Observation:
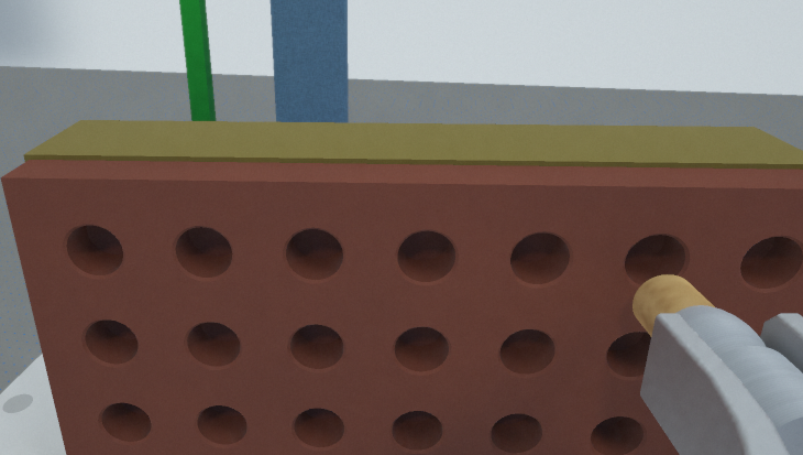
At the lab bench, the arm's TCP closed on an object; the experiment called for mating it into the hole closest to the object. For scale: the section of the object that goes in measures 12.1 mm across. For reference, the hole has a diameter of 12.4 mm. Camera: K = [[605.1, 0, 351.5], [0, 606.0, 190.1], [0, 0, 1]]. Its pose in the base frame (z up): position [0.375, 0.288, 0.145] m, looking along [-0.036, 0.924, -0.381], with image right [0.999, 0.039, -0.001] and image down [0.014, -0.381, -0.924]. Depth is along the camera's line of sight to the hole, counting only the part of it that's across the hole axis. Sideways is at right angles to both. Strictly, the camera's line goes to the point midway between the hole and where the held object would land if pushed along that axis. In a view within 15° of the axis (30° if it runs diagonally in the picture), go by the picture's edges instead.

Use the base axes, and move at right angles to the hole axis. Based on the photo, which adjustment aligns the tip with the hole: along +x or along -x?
+x

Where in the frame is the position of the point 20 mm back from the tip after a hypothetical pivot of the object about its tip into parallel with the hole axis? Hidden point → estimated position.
(713, 365)

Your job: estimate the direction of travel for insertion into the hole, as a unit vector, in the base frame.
[0.00, 1.00, 0.00]

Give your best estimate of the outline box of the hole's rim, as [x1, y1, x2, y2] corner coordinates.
[625, 236, 686, 287]

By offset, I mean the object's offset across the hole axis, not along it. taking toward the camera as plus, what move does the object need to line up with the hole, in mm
+1 mm

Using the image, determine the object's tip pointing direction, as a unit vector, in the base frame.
[-0.04, 1.00, -0.03]

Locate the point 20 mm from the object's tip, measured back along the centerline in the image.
(719, 362)

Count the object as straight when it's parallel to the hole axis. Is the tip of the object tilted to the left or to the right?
The tip is tilted to the left.

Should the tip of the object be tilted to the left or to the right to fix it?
The tip should be tilted to the right.

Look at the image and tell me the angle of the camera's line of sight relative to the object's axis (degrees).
40°

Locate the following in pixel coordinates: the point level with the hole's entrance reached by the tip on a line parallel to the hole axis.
(644, 277)

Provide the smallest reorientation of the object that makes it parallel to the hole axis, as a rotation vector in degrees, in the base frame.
[2, 0, -2]

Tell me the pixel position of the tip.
(661, 300)

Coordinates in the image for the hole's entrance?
(656, 262)
